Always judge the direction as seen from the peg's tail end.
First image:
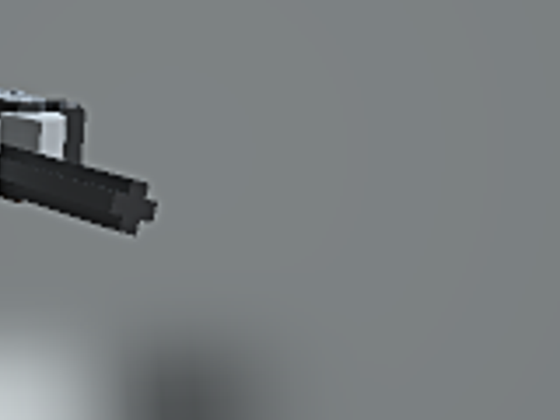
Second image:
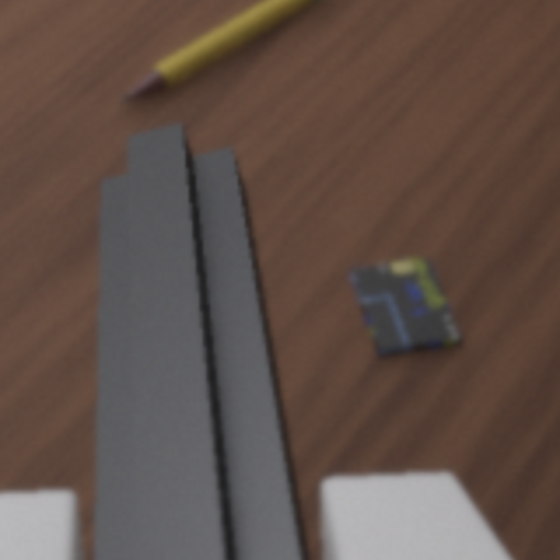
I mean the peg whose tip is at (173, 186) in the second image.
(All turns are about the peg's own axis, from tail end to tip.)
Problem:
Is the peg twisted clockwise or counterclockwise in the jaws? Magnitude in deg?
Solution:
counterclockwise, 12 degrees
